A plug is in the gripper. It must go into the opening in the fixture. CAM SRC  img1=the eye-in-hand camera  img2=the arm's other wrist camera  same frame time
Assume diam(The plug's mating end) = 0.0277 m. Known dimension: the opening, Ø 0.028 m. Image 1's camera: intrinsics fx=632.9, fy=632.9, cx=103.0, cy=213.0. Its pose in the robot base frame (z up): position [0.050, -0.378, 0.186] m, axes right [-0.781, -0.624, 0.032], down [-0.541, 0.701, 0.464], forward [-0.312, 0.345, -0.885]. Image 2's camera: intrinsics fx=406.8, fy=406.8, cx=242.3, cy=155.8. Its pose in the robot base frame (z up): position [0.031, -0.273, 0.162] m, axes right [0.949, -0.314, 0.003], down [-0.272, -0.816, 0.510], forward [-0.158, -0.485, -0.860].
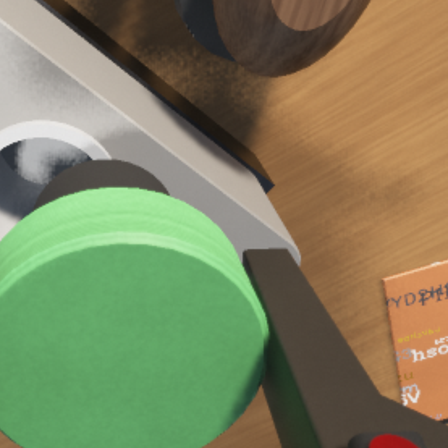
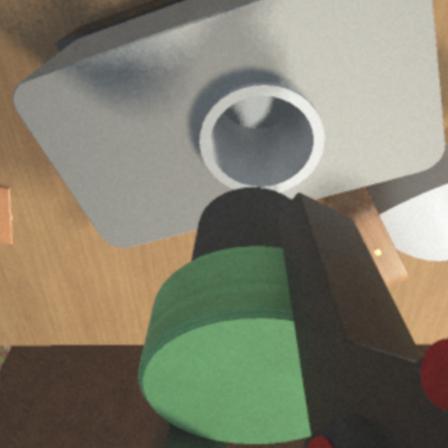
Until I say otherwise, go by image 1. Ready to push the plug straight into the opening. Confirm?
Not yet. Move the plug 12 mm left and 5 mm away from the camera. Then guide it straight in.
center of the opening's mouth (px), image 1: [42, 199]
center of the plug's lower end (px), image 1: [104, 226]
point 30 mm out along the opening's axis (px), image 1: [33, 278]
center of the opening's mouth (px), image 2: [262, 144]
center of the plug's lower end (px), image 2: [252, 230]
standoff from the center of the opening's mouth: 20 mm
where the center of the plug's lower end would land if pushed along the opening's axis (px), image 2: [250, 183]
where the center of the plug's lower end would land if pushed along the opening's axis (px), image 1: [100, 179]

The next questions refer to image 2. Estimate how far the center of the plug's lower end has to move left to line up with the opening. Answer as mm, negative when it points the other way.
-4

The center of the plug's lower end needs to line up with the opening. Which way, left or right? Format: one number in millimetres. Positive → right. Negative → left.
4

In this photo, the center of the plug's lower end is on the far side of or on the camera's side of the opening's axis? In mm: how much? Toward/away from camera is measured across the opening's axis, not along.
far side, 13 mm

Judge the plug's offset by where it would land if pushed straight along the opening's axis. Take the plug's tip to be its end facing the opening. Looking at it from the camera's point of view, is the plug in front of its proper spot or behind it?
behind
